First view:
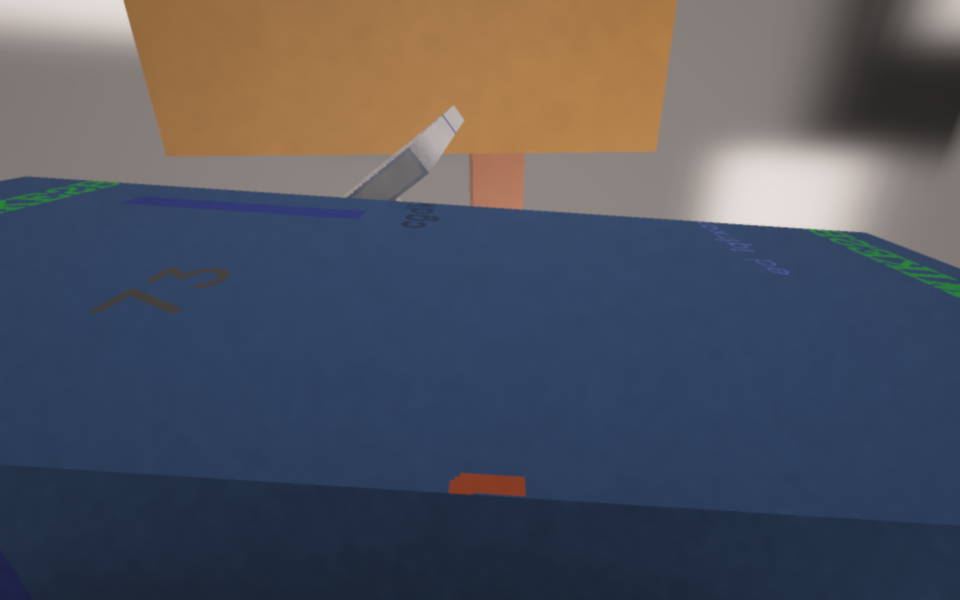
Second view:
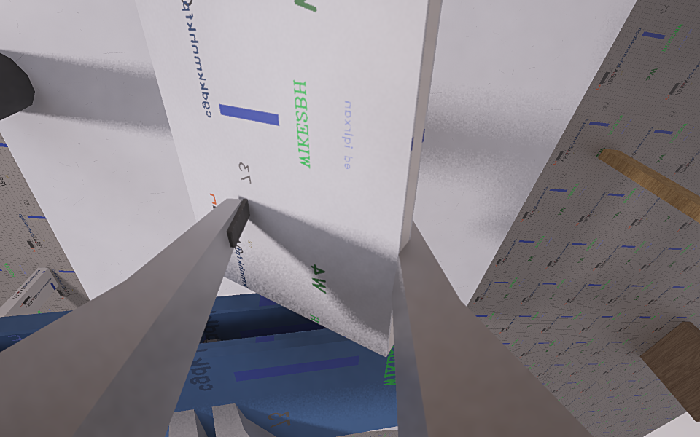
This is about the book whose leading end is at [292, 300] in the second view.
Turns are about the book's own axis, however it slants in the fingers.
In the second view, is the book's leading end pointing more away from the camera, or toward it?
away
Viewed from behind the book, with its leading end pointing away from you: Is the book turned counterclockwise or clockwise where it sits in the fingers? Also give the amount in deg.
clockwise, 28°
